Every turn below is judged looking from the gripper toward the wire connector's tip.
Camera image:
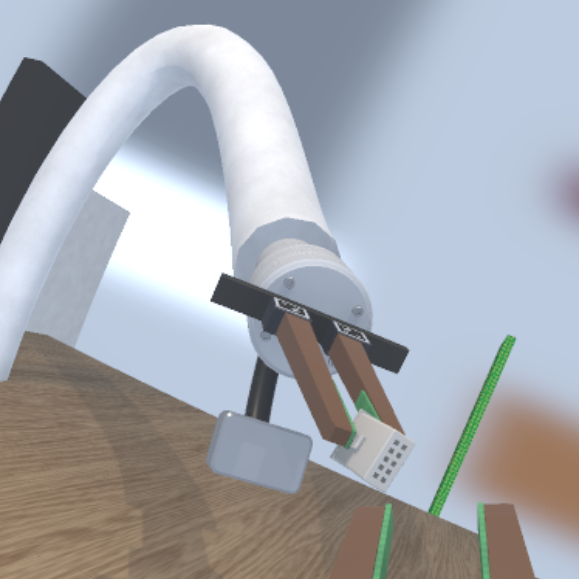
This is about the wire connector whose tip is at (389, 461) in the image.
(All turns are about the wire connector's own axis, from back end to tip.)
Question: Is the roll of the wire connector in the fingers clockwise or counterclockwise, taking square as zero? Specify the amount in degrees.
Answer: counterclockwise, 13°

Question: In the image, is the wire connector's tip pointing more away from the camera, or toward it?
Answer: toward
